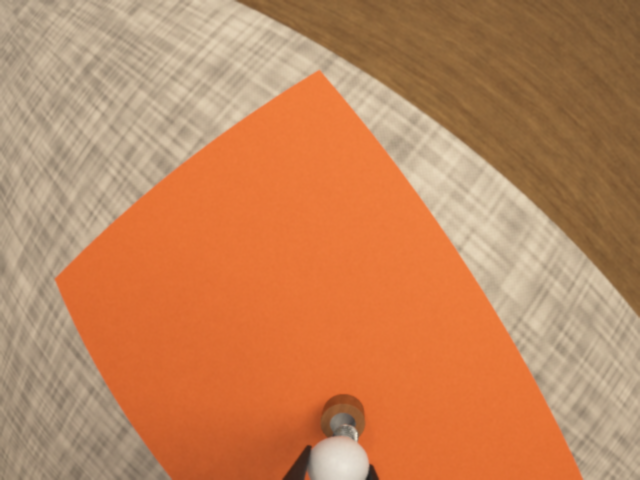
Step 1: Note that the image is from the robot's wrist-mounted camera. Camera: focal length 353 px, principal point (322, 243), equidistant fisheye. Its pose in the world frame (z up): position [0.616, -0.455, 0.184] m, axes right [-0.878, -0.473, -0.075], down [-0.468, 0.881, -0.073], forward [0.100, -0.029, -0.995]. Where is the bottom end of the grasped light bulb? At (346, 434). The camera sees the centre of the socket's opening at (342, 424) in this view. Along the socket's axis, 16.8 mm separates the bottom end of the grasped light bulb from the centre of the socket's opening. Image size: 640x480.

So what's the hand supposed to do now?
Swing the grasped light bulb's rear end 6° right and 3° towards the camera, pivoting on its leading end. Shift the grasped light bulb 1.7 mm left and 2.2 mm away from the camera. Then slide it straight in.

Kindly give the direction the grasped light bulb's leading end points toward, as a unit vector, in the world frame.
[-0.08, -0.09, -0.99]

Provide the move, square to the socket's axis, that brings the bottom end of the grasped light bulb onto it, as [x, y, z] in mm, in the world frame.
[0.5, 2.7, 0.0]

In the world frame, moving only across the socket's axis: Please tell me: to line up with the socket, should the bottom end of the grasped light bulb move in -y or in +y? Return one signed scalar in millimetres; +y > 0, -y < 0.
2.7

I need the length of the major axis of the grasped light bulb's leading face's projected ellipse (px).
25 px

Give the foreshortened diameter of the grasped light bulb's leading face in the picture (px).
21 px

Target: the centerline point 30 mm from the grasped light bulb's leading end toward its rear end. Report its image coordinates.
(336, 470)

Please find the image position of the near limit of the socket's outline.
(343, 412)

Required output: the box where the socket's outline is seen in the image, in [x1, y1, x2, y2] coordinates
[330, 412, 355, 435]

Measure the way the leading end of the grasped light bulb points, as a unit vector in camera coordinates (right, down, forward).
[0.18, 0.03, 0.98]

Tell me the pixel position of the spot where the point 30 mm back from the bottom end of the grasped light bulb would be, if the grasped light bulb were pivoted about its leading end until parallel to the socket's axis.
(345, 468)

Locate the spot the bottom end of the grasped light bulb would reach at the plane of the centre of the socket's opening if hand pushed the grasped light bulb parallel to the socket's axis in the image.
(346, 420)

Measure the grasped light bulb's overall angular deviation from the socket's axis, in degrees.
7°
